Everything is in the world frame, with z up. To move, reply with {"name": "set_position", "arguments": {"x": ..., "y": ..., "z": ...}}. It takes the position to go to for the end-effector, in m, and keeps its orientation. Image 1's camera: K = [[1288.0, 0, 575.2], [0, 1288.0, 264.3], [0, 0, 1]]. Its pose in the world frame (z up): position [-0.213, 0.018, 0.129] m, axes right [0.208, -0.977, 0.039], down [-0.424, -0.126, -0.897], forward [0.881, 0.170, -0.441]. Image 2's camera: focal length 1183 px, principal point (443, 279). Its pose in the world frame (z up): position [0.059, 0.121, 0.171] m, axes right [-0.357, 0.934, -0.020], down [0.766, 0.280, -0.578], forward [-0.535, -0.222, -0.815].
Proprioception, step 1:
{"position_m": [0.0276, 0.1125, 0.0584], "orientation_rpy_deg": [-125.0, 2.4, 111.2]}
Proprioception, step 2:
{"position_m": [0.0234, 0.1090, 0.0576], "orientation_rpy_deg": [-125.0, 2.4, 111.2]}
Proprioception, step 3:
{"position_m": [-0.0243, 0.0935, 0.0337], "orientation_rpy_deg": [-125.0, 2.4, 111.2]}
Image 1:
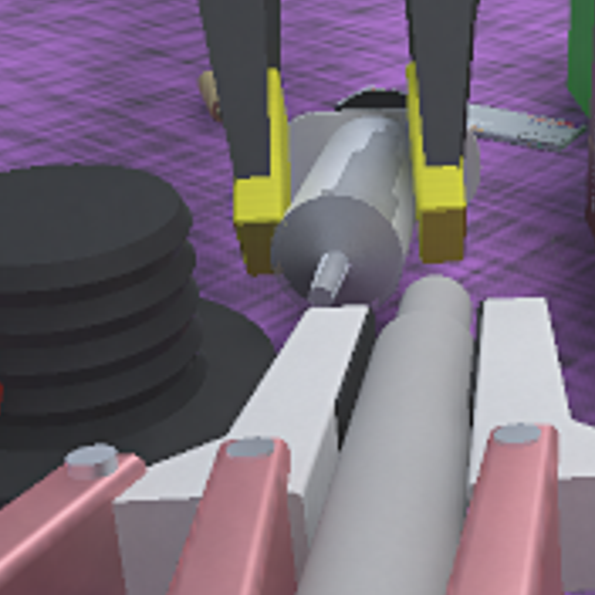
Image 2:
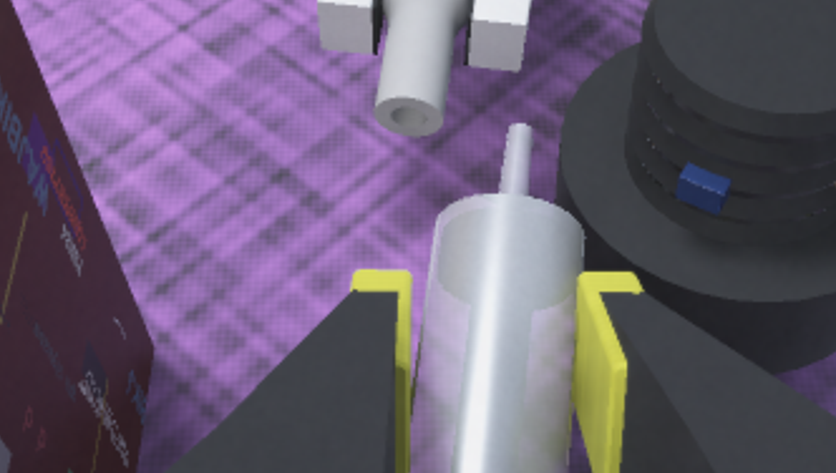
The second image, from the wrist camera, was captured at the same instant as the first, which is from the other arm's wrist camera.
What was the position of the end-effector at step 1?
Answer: [0.0276, 0.1125, 0.0584]

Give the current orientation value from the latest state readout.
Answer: [-125.0, 2.4, 111.2]
